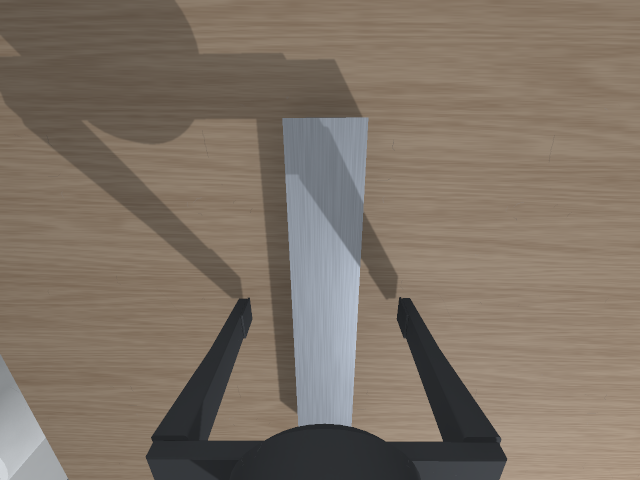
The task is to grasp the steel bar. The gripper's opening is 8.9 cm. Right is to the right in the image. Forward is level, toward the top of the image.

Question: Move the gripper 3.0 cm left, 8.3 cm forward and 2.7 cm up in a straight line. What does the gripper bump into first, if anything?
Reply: Nothing
